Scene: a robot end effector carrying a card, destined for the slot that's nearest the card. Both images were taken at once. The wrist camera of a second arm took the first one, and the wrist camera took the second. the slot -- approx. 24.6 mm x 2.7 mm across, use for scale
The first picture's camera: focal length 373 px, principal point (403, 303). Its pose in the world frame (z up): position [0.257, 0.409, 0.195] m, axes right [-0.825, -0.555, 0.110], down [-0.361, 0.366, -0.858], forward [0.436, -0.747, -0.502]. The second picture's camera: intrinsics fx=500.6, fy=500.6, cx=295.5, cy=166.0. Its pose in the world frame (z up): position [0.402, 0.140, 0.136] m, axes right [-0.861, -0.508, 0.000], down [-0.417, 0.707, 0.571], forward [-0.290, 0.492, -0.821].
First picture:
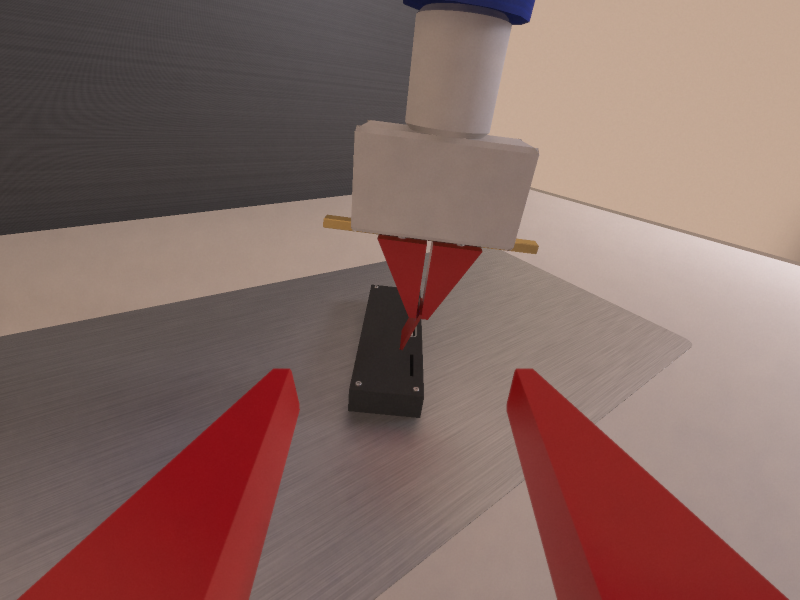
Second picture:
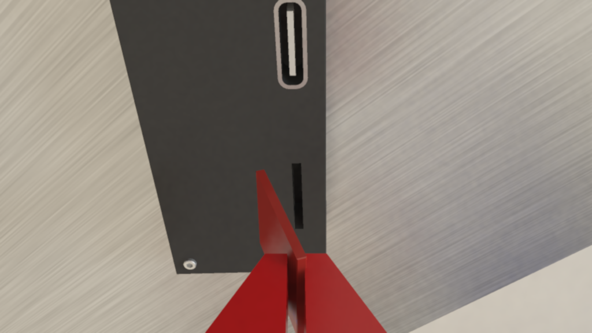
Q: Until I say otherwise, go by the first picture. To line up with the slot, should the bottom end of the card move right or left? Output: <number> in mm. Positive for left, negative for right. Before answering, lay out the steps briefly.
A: Leading end at (401, 340), slot at (411, 364)
Gap along the axis ≈ 14.9 mm
Pushed straight in, it lands at (399, 356)
Its miss has a component of 13.2 px left
Scale that way ≈ 1.35 px/mm
Offset = 13.2 / 1.35 = 9.8 mm
So: -9.8
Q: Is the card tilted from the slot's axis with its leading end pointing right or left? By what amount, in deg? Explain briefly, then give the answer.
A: Leading end at (401, 340)
30 mm back along its center line: (419, 308)
If it were straight, that would be at (406, 304)
The difference has a component of 13.7 px right
At about 1.45 px/mm, that's 13.7 / 1.45 = 9.4 mm
Its tail end leans asin(9.4 / 30) = 18° that way, so its leading end points left
So: 18° left
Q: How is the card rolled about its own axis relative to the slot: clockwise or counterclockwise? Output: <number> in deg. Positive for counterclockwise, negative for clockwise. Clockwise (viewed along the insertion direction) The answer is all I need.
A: -2
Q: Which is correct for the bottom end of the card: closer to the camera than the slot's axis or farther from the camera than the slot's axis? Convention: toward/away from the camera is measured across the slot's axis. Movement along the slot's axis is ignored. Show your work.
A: The first picture: leading end at (401, 340), slot at (411, 364)
The second picture: leading end at (261, 207), slot at (297, 197)
Let g be the gap along the axis, d the offset away from the first picture's camera, and s the offset to the right in the first picture
s ≈ -9.8 mm
In the first picture it looks 16.5 mm out along the axis: 0.78 g + 0.63 d + 0.01 s = 16.5
In the second picture it looks 2.5 mm out along the axis: 0.62 g - 0.78 d + 0.03 s = 2.5
Solving: g = 14.7 mm, d = 8.1 mm
So: farther
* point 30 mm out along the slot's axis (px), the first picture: (417, 331)
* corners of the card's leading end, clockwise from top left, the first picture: (401, 330), (404, 331), (402, 350), (399, 349)
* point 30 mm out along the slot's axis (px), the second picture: (298, 273)
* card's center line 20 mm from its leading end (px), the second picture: (284, 260)
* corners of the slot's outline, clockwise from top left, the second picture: (291, 163), (301, 163), (303, 228), (294, 229)
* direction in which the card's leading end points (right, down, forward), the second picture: [-0.32, -0.54, 0.78]
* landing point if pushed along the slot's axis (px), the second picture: (264, 174)
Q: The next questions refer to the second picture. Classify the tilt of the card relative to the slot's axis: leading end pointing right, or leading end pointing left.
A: left
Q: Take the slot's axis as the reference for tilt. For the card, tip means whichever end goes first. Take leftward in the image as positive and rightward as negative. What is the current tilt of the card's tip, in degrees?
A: 18°
